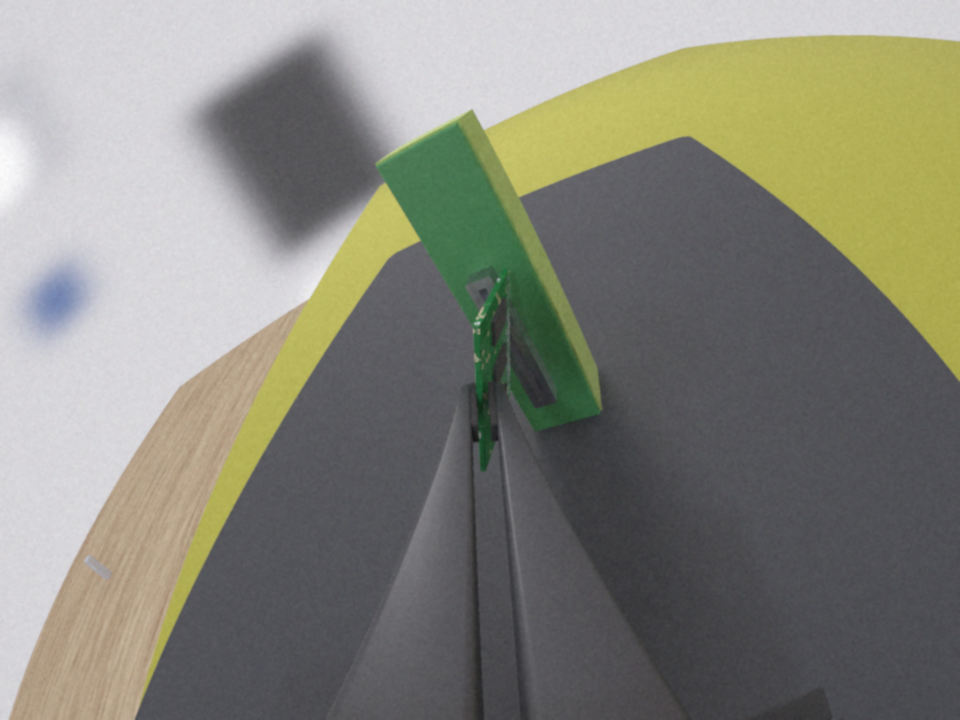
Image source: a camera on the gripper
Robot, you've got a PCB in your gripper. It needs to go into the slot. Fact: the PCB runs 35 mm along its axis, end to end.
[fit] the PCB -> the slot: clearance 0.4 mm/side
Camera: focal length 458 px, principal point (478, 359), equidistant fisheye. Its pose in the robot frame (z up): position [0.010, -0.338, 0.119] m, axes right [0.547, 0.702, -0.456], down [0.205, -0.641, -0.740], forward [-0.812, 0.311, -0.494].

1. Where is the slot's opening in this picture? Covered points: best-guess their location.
(515, 348)

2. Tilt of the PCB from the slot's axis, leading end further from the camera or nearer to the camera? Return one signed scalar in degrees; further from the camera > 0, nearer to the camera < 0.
4

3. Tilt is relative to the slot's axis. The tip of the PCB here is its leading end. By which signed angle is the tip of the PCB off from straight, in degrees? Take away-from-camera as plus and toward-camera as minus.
+4°

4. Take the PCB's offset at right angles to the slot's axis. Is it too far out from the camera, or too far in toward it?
Too far in toward the camera, 5.3 mm.

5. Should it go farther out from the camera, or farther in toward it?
Farther out from the camera, 5.3 mm.

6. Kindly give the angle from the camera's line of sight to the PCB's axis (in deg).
32 deg

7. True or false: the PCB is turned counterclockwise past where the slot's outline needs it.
False

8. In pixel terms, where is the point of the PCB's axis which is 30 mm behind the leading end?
(484, 396)

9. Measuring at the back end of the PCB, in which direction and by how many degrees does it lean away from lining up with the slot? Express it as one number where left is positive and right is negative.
+7°

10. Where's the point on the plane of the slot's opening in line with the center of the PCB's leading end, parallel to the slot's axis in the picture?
(507, 334)

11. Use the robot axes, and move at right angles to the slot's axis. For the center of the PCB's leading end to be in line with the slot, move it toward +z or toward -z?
-z

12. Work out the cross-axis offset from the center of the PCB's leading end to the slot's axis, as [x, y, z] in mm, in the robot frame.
[-0.2, -0.2, -6.0]

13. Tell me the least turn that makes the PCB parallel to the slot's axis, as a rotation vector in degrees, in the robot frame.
[5, 5, 4]

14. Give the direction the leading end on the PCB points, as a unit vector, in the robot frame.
[-0.63, 0.76, -0.12]

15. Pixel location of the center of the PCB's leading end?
(507, 337)
